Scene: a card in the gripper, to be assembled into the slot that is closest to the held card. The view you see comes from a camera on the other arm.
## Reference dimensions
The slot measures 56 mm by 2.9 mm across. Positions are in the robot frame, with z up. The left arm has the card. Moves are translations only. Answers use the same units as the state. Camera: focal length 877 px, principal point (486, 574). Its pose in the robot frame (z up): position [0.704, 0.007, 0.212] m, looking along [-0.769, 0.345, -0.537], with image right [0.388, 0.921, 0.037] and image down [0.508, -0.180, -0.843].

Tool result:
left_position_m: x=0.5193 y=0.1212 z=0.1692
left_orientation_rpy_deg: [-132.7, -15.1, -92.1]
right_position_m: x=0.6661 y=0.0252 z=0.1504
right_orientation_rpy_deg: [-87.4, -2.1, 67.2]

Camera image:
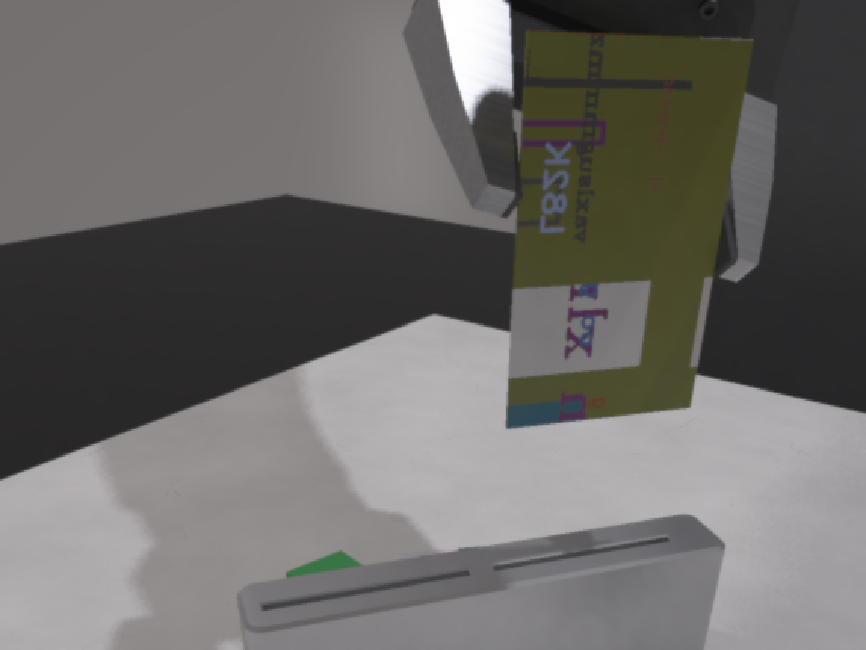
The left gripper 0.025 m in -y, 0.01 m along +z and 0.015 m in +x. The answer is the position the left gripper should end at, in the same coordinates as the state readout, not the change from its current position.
x=0.5343 y=0.0962 z=0.1792
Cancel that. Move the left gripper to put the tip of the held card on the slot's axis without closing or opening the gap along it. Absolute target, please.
x=0.5195 y=0.1207 z=0.1692
